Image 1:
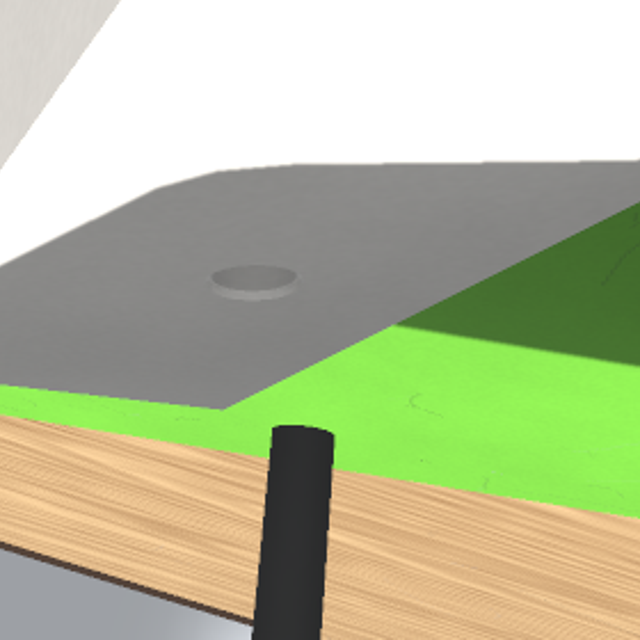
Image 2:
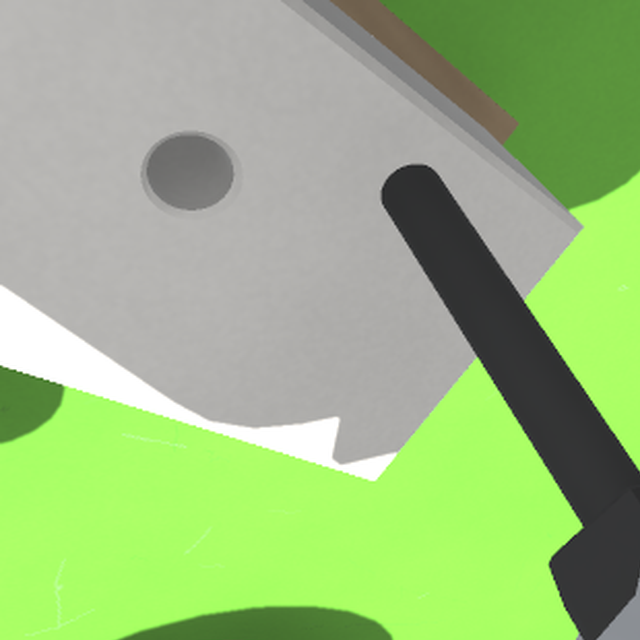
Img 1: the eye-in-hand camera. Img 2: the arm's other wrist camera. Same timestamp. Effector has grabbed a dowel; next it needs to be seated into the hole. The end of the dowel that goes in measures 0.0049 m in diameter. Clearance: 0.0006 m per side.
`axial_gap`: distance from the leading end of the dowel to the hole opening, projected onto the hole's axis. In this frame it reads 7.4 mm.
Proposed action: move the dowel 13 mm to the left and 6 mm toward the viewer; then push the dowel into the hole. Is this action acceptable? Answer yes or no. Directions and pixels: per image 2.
No. Swing the dowel's back end 4.8 deg to the right and 5.9 deg toward the viewer, pivoting on its tip. Then make that move, and guide it straight in.

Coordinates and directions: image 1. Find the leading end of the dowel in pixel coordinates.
(303, 432)

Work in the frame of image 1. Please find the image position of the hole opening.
(254, 283)

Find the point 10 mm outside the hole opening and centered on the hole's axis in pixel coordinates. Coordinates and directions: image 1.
(257, 428)

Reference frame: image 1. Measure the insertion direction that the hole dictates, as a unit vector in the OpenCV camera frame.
[-0.01, -0.86, 0.51]

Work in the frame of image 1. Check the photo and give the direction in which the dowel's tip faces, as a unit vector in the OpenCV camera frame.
[0.12, -0.86, 0.50]

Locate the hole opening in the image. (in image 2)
(193, 176)

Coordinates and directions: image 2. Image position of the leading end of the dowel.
(411, 191)

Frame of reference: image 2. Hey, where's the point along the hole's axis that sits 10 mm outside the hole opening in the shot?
(237, 245)

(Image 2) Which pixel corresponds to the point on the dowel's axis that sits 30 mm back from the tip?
(595, 473)

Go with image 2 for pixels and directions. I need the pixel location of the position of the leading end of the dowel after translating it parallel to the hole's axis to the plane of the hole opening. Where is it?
(373, 147)

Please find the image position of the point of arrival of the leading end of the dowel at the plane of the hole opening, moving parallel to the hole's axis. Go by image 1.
(299, 340)

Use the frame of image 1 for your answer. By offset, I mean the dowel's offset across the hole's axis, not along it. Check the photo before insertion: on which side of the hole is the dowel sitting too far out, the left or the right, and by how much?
The right, 3 mm

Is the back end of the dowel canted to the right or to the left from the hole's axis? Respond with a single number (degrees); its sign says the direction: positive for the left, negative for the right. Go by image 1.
7.6

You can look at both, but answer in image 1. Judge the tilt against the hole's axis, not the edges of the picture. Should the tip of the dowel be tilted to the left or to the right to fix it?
The tip should be tilted to the left.
